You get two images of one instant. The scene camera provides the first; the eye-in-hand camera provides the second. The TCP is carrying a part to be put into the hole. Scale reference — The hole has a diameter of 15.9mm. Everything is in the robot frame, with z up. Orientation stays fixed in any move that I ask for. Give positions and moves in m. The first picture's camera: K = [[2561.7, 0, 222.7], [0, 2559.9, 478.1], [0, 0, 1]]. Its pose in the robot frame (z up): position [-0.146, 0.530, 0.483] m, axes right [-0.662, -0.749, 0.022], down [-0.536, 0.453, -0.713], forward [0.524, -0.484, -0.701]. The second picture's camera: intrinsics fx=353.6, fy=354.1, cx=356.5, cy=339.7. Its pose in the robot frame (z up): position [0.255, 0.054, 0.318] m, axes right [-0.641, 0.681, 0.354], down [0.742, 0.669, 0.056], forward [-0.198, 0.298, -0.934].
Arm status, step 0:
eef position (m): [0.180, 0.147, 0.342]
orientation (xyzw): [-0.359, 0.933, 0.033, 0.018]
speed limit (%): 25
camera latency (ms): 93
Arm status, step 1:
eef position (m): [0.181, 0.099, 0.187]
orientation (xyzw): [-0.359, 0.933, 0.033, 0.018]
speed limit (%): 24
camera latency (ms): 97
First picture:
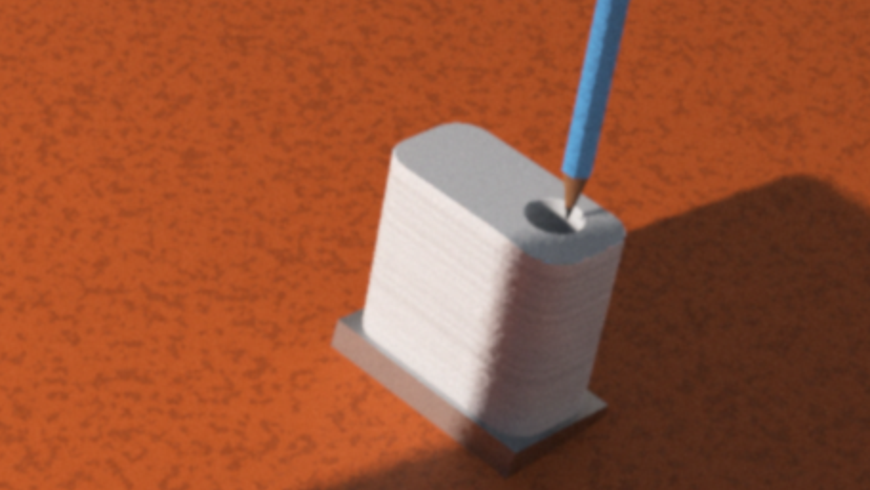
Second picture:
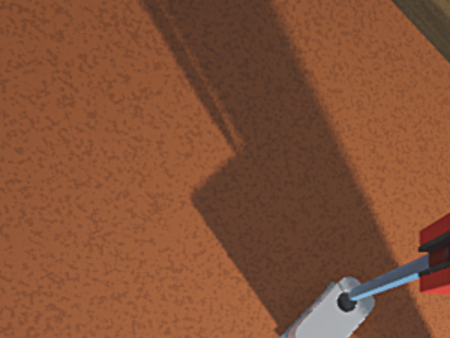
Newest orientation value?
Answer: [-0.359, 0.933, 0.033, 0.018]
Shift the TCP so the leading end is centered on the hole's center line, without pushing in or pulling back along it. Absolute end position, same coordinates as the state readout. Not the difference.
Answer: [0.184, 0.101, 0.187]
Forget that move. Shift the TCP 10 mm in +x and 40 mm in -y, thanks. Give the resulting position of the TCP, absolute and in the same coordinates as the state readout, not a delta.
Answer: [0.191, 0.059, 0.187]
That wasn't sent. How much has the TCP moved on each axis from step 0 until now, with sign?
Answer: [0.001, -0.048, -0.155]
